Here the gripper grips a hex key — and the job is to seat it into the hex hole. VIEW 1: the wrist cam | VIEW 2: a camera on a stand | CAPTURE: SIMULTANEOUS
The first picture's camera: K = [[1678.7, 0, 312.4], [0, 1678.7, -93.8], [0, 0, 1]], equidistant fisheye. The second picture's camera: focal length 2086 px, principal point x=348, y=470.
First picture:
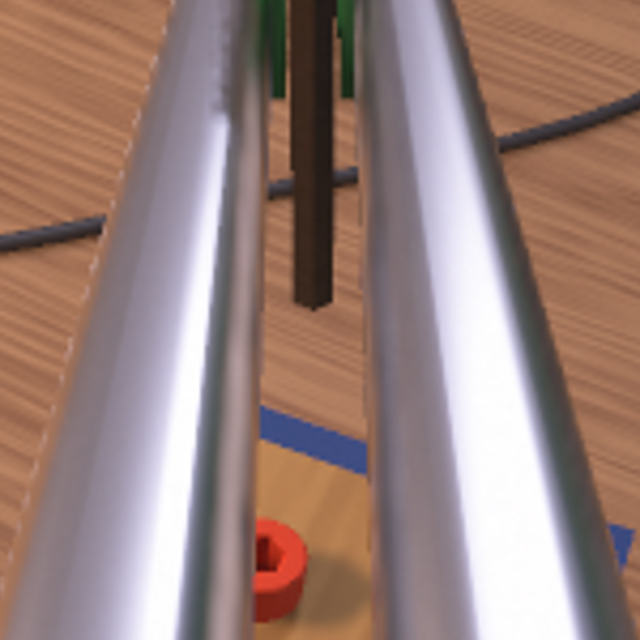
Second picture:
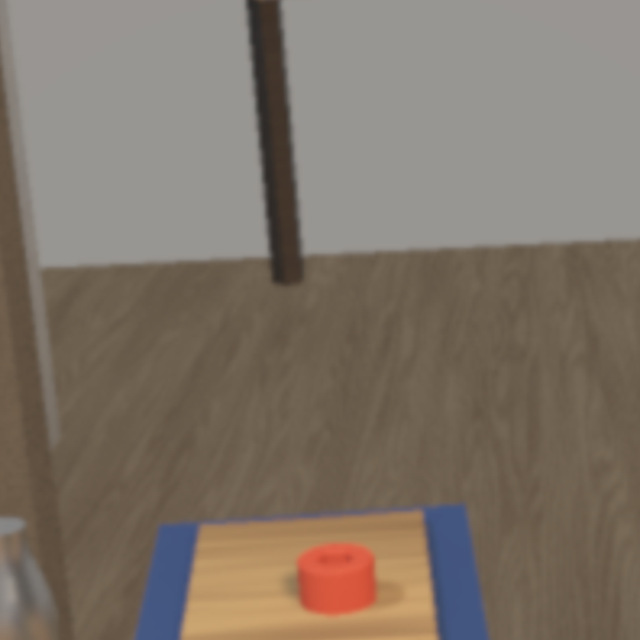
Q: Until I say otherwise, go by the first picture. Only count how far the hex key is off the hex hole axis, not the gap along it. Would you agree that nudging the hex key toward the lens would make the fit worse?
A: No
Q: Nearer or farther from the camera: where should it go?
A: nearer
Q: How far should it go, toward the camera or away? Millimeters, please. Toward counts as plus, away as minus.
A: +3 mm
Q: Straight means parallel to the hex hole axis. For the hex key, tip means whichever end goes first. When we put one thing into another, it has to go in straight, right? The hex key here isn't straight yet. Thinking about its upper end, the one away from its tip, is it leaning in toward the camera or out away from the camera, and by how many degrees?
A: Out away from the camera, 2 degrees.
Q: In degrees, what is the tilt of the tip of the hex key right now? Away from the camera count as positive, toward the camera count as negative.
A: -2°
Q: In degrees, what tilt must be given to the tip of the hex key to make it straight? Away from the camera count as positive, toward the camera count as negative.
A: +2°
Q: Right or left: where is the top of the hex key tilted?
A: left
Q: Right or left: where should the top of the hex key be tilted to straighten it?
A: right
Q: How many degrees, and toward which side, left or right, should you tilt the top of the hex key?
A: 7 degrees, right
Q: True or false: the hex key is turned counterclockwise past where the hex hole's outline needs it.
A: True
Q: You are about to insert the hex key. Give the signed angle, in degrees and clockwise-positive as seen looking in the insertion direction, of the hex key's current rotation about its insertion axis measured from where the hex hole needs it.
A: -20°
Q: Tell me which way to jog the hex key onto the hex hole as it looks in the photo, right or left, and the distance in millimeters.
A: Left, 1 millimeter
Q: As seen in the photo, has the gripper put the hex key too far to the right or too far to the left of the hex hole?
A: It has put it too far to the right.
